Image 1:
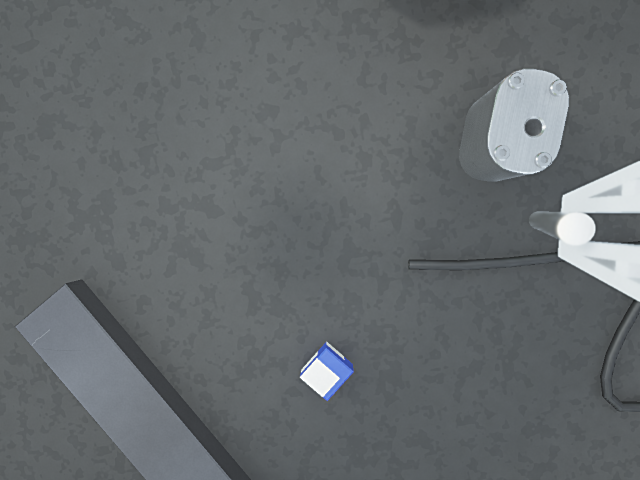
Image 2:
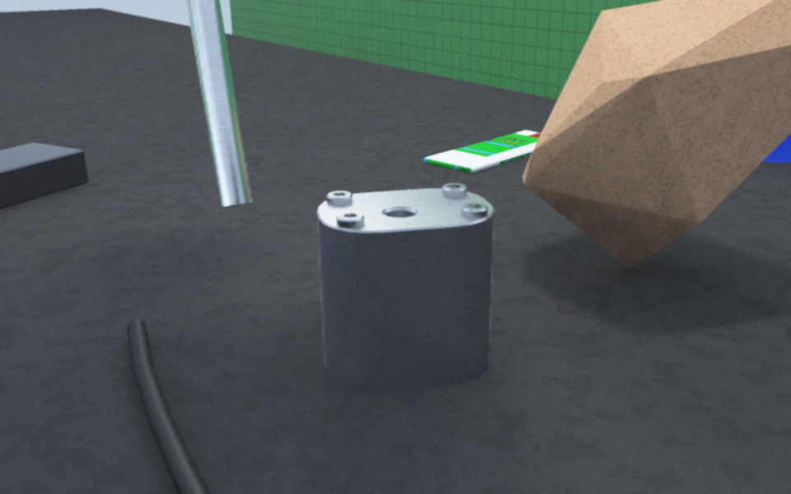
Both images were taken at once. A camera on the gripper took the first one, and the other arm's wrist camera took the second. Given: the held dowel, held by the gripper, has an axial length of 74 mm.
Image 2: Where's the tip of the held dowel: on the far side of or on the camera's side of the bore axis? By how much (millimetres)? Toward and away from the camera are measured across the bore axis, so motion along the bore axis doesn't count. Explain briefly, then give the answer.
Image 2: tip at (236, 205), bore at (400, 211)
Image 1: tip at (538, 220), bore at (534, 126)
Let g be the gap along the axis, d the offset away from image 2's camera, and s the offset to the right in image 2
s ≈ -31.4 mm
In image 2 it looks 1.5 mm out along the axis: 0.95 g + 0.31 d + 0.03 s = 1.5
In image 1 it looks -9.6 mm out along the axis: 0.44 g - 0.68 d + 0.58 s = -9.6
Solving: g = 5.5 mm, d = -9.1 mm
Answer: 9.1 mm to the camera's side

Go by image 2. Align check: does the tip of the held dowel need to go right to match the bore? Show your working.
Tip at (236, 205), bore at (400, 211)
Gap along the axis ≈ 5.5 mm
Pushed straight in, it lands at (238, 233)
Its miss has a component of 161.9 px left
Scale that way ≈ 5.15 px/mm
Offset = 161.9 / 5.15 = 31.4 mm
Answer: Yes

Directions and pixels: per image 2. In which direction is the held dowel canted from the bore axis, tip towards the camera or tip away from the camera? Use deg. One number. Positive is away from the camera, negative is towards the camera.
-19
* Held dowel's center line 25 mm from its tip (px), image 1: (546, 222)
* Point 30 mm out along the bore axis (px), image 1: (583, 104)
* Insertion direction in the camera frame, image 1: [0.03, -0.07, 1.00]
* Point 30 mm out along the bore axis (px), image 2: (398, 60)
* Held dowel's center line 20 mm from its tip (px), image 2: (218, 97)
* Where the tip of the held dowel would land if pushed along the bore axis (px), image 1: (531, 220)
